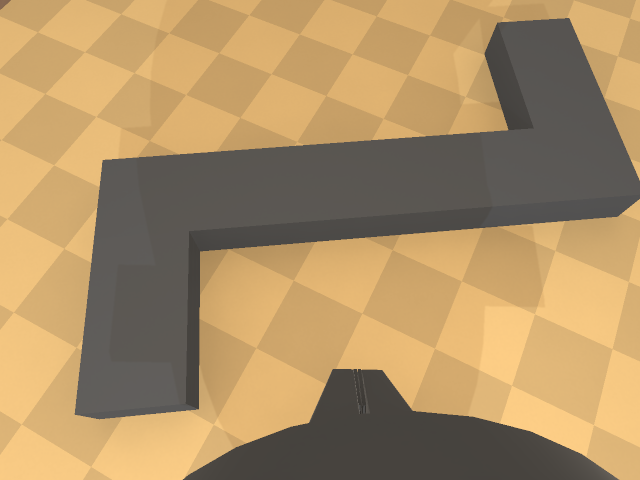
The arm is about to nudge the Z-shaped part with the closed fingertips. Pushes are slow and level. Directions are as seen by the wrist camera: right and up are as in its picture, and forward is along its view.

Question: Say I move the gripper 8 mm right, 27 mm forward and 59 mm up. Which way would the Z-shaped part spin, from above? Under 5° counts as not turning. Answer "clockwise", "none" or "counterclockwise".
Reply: none
